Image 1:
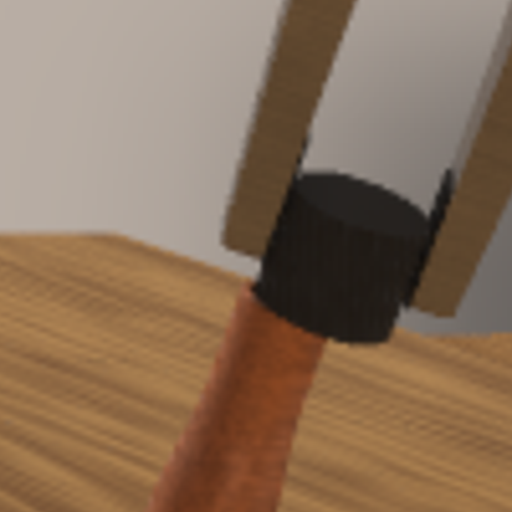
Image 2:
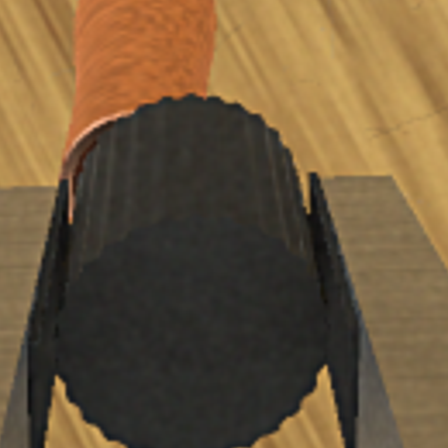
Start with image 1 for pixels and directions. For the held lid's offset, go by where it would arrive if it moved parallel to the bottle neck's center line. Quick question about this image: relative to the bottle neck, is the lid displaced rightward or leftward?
It's displaced rightward.
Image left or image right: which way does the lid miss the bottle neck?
Image right
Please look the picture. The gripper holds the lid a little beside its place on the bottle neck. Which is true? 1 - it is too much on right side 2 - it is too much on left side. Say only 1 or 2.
1
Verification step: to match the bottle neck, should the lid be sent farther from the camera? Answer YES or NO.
YES
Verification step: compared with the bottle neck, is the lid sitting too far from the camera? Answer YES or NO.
NO
